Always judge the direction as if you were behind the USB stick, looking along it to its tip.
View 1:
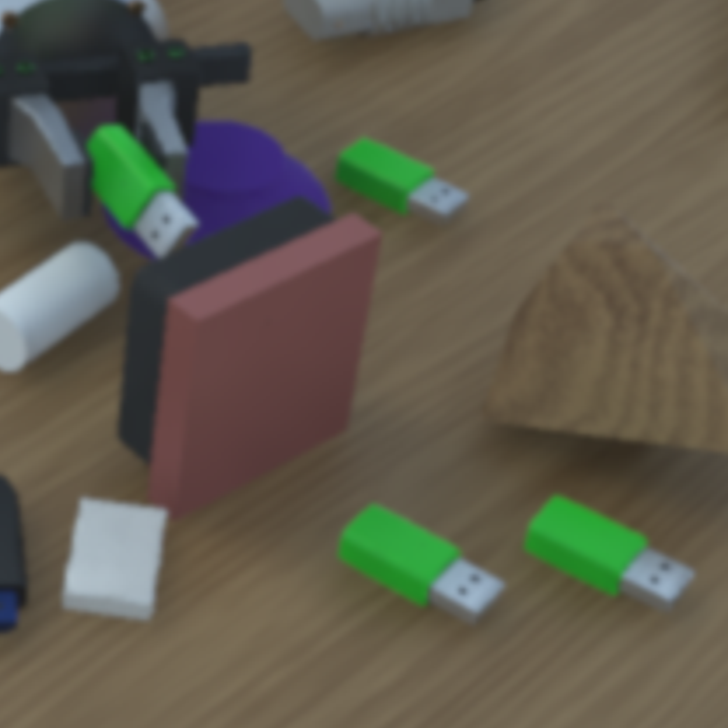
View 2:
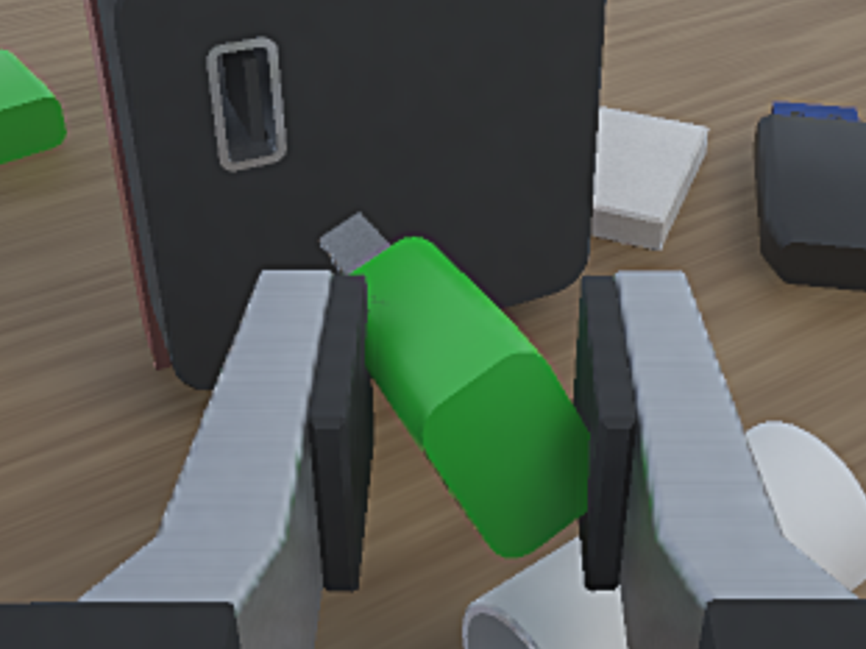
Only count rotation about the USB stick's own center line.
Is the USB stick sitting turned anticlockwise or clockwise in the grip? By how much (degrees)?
29.1° anticlockwise

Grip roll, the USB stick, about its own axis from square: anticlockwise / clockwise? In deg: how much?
29.1° anticlockwise
